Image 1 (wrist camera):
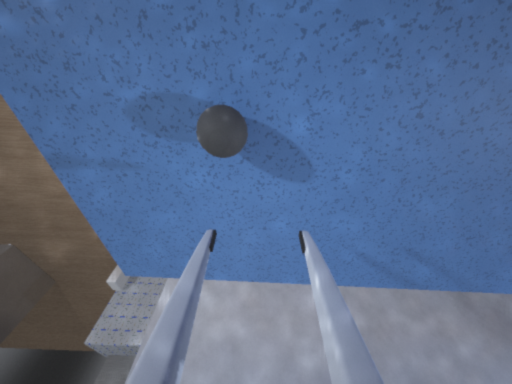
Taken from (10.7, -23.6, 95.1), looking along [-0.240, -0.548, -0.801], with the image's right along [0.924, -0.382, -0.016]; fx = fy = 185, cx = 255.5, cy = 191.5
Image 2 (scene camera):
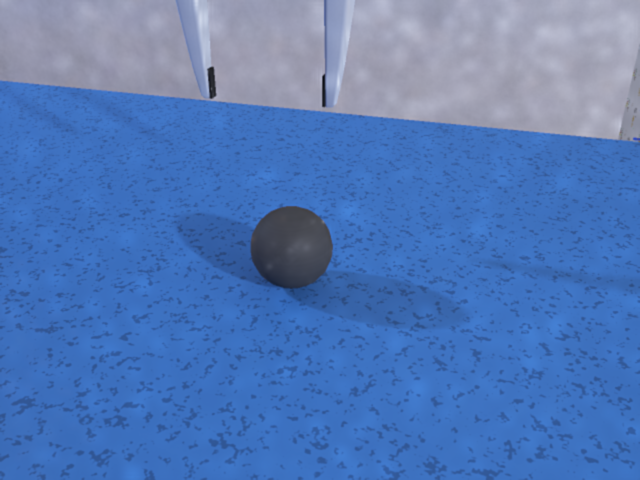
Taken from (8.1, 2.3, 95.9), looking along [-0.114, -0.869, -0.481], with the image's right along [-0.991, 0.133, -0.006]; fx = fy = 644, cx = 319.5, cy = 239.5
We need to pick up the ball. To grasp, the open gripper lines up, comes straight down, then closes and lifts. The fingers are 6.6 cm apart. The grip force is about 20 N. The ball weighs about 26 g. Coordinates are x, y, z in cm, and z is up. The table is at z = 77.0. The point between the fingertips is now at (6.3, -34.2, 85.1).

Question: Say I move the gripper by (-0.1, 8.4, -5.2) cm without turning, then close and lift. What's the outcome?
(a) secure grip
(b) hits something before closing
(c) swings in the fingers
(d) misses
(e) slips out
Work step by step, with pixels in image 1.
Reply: Open fingertips: (175, 113) and (259, 113)
Their height above the table: 2.8 cm
Way in: clear.
The fingers overlap it by 1.0 cm from their tips.
They meet a corner or a slope.
That's too steep for friction to hold.
Answer: e

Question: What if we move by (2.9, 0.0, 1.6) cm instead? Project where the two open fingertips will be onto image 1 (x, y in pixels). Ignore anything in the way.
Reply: (249, 239) and (344, 240)

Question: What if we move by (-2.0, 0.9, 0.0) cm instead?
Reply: (188, 230) and (271, 231)

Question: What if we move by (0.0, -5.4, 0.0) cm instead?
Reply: (244, 266) and (313, 267)

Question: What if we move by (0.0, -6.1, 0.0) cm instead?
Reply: (247, 270) and (314, 271)

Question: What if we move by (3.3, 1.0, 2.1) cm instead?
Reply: (248, 234) and (352, 235)

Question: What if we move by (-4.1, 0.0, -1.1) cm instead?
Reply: (179, 233) and (252, 234)

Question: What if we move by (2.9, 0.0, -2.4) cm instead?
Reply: (251, 202) and (327, 203)

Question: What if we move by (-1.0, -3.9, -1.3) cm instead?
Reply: (230, 249) and (297, 250)
